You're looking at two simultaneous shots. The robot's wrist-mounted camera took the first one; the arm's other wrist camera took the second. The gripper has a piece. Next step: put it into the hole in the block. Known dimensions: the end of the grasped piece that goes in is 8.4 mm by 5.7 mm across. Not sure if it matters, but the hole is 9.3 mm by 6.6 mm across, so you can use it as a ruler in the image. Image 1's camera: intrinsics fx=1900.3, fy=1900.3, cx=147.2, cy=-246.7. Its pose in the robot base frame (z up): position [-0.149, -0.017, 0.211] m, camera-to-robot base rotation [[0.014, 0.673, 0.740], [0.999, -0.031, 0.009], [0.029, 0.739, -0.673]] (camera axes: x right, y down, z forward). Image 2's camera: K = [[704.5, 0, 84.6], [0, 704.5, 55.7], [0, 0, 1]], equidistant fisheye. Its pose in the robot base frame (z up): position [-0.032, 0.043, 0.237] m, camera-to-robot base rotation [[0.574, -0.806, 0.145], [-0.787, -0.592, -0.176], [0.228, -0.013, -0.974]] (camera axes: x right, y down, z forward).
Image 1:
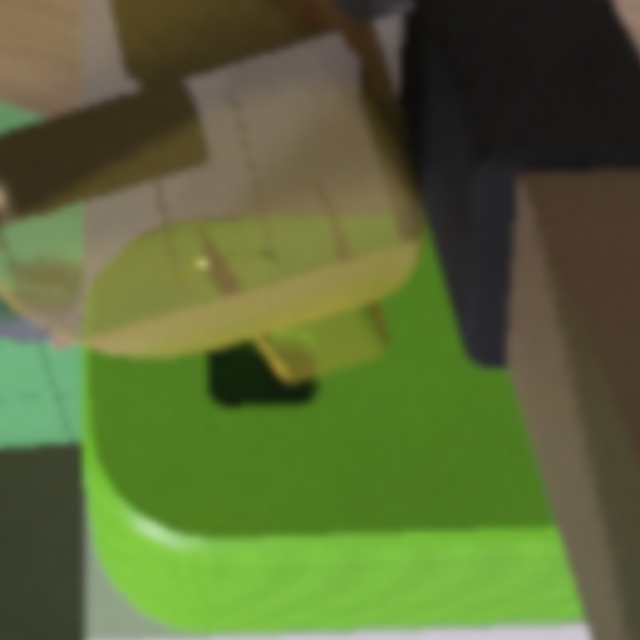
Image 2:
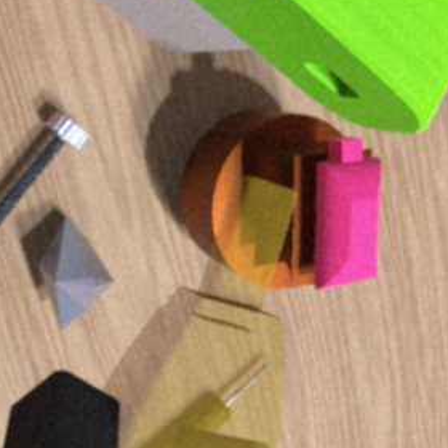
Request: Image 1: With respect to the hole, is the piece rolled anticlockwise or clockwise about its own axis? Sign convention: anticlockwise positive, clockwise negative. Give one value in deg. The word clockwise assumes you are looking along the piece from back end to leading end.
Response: 9
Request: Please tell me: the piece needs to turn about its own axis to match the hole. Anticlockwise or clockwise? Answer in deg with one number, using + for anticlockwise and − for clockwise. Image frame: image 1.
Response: -9
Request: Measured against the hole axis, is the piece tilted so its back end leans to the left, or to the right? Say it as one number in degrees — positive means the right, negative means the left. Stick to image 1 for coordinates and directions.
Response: -14
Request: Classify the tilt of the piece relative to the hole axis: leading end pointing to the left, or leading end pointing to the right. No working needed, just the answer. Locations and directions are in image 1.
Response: right
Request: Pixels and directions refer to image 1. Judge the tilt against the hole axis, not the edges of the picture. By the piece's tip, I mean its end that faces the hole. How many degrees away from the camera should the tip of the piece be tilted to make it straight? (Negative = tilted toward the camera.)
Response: -9°
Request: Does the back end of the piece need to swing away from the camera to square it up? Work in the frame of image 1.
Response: Yes
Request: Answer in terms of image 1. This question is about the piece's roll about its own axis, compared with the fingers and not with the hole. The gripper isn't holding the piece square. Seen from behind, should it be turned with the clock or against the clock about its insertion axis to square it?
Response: It should be turned with the clock.
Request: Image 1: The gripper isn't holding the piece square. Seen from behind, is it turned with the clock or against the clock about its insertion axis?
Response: It's turned against the clock.
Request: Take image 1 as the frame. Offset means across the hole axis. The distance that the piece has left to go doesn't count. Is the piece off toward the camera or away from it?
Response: toward
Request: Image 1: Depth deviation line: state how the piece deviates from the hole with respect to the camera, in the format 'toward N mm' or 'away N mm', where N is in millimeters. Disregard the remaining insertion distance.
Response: toward 6 mm
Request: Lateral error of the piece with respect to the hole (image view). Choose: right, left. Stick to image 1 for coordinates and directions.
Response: Right
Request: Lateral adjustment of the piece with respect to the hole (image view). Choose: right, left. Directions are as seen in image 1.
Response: Left
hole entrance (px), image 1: [261, 368]
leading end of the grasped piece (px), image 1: [329, 333]
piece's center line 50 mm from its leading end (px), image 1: [141, 33]
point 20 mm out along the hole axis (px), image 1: [269, 253]
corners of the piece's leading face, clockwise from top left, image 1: [268, 313], [372, 282], [391, 353], [285, 384]
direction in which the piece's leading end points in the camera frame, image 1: [0.27, 0.55, 0.79]
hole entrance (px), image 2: [331, 80]
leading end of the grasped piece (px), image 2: [266, 183]
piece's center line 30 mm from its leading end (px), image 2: [199, 386]
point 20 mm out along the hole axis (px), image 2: [264, 189]
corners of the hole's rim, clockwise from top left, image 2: [301, 63], [323, 63], [363, 98], [339, 97]
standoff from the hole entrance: 20 mm
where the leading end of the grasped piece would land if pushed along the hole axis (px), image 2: [338, 66]
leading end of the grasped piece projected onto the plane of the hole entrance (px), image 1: [315, 445]
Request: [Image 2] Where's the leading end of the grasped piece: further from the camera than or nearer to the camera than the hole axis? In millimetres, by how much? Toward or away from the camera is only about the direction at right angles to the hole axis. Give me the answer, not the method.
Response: nearer, 8 mm
